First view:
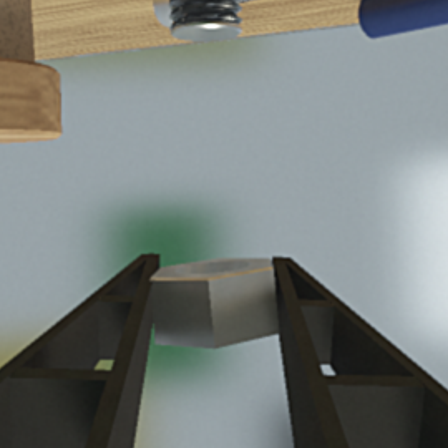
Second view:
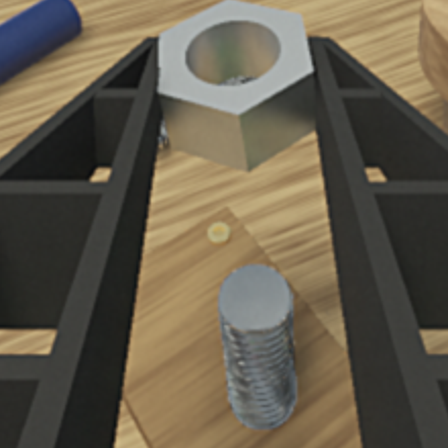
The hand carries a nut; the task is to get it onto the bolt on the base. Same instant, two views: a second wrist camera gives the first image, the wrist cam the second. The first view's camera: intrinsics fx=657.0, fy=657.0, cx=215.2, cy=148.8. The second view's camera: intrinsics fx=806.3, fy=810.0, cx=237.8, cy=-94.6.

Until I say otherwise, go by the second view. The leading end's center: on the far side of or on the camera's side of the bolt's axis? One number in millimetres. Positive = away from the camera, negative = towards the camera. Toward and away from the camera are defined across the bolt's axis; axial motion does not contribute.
+2.2

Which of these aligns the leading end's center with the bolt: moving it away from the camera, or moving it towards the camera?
Towards

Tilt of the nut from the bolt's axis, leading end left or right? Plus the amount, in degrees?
4 degrees right

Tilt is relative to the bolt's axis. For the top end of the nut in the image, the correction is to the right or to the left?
right

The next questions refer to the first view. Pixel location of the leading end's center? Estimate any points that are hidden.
[213, 267]

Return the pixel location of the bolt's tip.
[206, 34]

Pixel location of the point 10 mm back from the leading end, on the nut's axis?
[219, 329]

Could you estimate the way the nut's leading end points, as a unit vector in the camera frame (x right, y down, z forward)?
[-0.10, -0.99, 0.04]

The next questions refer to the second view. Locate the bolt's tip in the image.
[254, 295]

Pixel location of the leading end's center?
[242, 109]

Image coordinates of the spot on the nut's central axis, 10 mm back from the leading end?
[233, 52]

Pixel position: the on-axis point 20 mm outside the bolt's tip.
[248, 210]

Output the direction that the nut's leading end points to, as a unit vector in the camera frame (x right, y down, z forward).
[0.12, 0.85, 0.51]

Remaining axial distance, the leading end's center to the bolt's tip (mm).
37.6 mm

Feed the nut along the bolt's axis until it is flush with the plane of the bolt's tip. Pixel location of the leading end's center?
[255, 282]

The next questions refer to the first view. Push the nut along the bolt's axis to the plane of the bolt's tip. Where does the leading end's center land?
[205, 37]
